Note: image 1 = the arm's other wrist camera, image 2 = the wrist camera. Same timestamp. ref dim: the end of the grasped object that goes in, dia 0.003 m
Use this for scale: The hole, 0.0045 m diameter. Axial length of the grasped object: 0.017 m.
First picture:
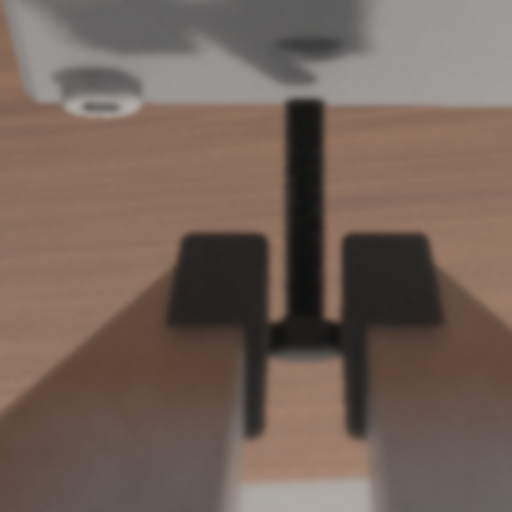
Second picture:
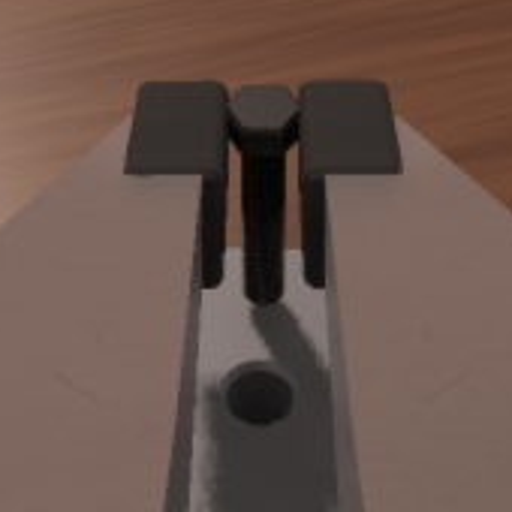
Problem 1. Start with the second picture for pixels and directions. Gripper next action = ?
Tilt the grasped object's rear end 2.2° nearer to the camera, pivoting on its tip. Shift the grasped object 7.8 mm nearer to the camera. Then push it straight in.
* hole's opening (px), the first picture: (308, 49)
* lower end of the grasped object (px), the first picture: (304, 101)
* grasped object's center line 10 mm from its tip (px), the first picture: (304, 249)
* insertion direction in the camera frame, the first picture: [-0.01, -0.94, 0.34]
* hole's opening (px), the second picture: (259, 393)
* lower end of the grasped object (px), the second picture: (263, 290)
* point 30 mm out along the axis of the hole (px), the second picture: (258, 63)
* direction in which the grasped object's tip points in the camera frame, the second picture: [-0.01, 0.82, 0.57]
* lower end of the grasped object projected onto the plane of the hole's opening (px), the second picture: (263, 302)
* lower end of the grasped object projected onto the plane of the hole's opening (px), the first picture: (304, 84)
